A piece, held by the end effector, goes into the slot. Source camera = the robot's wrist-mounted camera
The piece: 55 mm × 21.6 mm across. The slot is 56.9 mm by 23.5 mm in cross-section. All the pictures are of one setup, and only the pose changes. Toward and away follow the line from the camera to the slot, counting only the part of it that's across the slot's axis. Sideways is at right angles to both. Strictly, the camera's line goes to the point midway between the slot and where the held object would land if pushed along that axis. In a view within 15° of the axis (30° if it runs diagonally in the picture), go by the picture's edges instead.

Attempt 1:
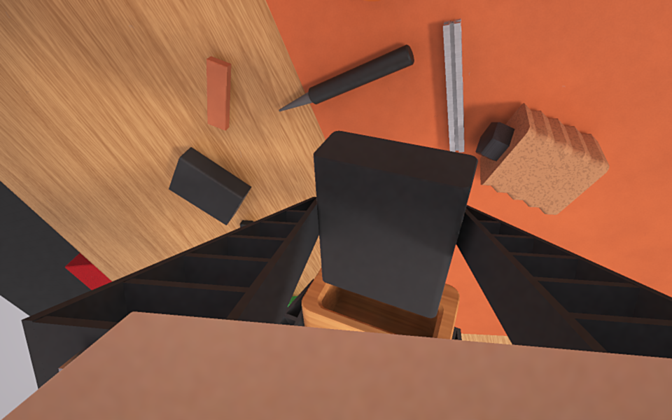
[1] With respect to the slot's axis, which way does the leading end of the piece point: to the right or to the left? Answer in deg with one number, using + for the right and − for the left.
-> 0
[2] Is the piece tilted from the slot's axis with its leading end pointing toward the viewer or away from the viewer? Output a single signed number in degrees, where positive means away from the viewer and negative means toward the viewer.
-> 0
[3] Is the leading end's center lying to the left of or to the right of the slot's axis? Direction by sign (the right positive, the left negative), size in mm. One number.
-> 0.2

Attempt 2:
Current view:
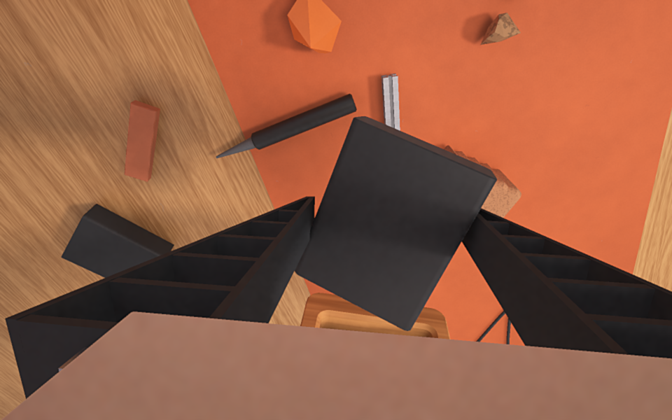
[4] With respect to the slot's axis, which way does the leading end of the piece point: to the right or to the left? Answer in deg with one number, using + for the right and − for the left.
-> -14
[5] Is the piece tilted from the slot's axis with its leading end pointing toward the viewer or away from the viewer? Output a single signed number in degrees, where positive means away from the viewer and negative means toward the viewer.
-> -10
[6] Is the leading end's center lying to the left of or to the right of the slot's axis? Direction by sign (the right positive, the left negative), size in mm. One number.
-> -13.5

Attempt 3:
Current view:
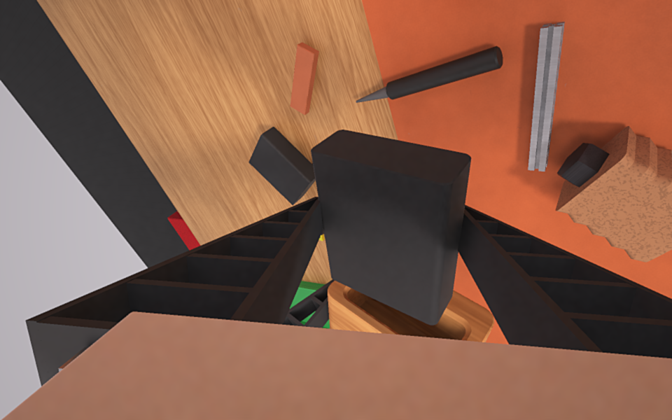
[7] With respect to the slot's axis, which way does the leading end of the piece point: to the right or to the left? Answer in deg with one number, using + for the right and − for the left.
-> 5
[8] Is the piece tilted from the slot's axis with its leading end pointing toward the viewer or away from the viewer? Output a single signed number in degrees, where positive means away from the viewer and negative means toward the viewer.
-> -2
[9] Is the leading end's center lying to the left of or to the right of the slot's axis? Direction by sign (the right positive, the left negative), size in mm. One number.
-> -8.6

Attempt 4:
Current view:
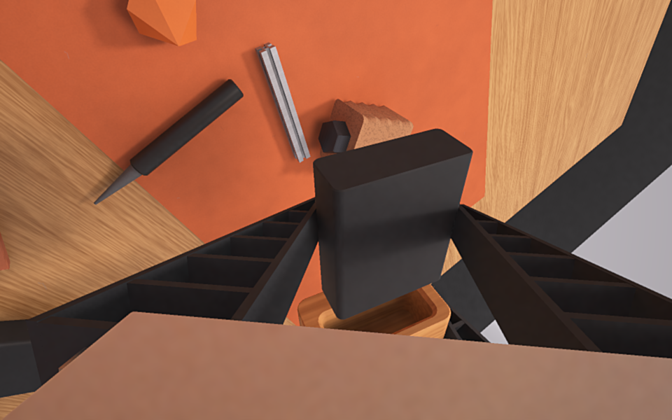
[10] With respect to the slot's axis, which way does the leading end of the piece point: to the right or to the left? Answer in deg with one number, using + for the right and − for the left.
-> 0
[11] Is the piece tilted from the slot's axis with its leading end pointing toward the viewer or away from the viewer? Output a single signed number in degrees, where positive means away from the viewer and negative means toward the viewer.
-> 0
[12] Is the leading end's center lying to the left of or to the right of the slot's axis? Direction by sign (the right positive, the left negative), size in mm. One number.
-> 0.3

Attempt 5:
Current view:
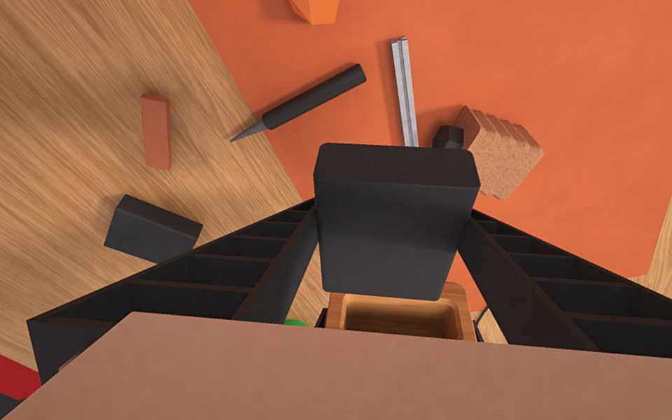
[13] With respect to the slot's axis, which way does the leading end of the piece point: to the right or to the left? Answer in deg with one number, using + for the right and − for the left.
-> -2
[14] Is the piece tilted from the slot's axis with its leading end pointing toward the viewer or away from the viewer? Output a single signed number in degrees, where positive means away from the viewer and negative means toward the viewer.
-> 7
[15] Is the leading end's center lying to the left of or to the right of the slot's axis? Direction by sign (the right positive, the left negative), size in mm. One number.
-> -11.8

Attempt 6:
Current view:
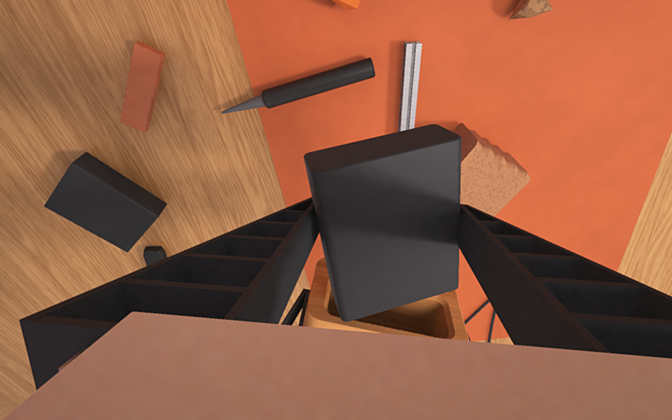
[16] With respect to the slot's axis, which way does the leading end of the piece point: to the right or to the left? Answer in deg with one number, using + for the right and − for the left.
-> 19
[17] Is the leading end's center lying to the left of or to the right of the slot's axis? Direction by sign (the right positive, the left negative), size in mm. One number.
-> -0.2

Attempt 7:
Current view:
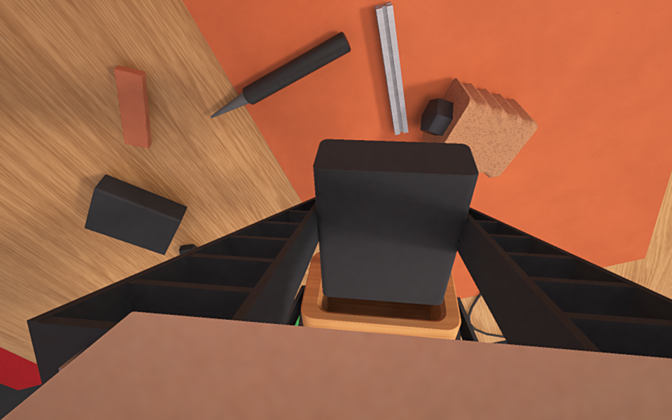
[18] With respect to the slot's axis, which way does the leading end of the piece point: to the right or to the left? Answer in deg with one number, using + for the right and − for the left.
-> 0
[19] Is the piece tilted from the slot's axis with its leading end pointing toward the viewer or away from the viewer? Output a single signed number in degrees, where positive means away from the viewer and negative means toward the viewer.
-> 0
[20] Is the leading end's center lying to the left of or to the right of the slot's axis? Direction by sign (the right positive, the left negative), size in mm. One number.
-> 0.0

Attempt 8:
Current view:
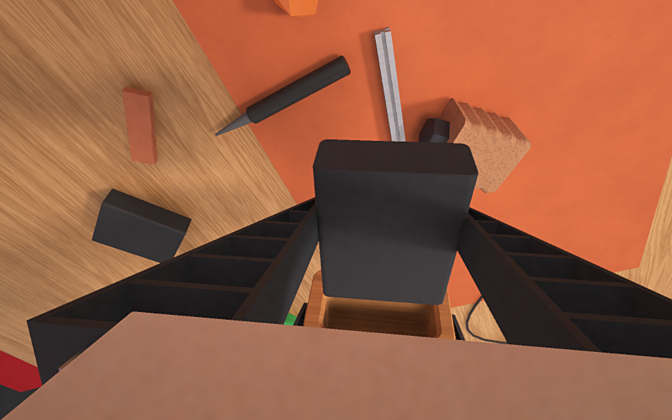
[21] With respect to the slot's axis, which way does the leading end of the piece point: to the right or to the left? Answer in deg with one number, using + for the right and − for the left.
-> 0
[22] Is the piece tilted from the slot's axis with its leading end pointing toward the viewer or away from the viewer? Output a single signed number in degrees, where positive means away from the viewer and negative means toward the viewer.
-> 0
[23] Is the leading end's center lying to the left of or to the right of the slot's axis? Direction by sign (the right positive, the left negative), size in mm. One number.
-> 0.1
